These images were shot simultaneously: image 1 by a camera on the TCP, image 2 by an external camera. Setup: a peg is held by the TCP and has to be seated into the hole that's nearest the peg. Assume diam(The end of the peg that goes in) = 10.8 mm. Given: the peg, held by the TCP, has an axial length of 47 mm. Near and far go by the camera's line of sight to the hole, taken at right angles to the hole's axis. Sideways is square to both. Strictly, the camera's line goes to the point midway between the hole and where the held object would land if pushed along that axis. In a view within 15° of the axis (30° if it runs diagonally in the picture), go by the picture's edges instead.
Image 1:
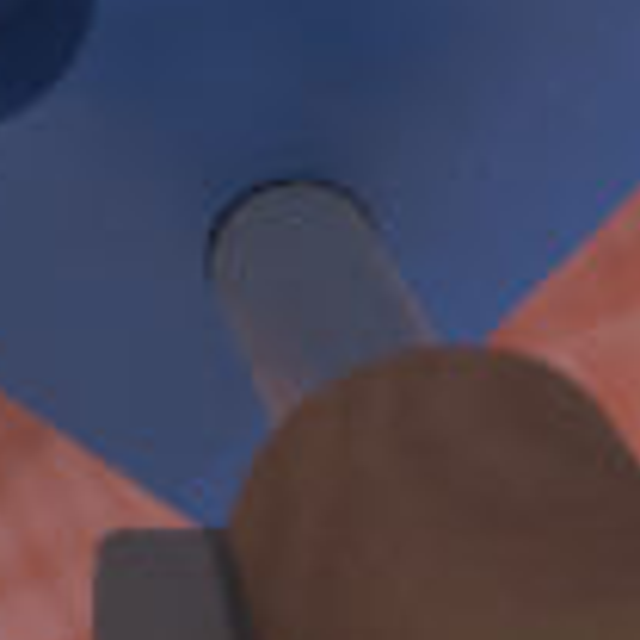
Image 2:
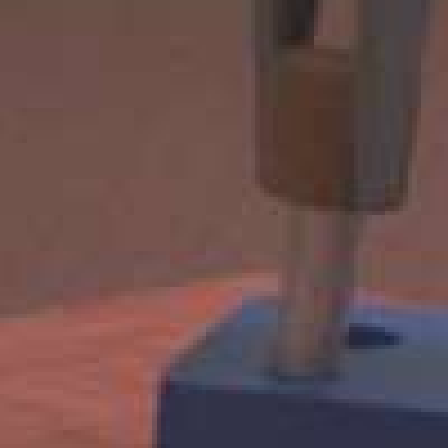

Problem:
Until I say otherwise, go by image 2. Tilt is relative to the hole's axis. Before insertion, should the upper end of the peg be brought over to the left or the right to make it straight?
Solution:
left
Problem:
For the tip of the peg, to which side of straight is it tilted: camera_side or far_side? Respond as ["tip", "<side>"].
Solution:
["tip", "far_side"]
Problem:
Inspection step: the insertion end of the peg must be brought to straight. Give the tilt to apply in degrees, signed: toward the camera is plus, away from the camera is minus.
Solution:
2.6°
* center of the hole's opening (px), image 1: (291, 254)
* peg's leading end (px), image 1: (292, 258)
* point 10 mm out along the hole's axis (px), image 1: (325, 344)
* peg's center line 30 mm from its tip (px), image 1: (451, 568)
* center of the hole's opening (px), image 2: (305, 373)
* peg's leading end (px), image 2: (305, 369)
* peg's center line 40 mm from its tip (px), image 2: (343, 105)
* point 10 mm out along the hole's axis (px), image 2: (311, 306)
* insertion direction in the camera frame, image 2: [-0.09, 1.00, 0.04]
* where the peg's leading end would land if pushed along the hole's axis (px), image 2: (305, 373)
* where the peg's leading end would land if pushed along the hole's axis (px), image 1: (290, 254)
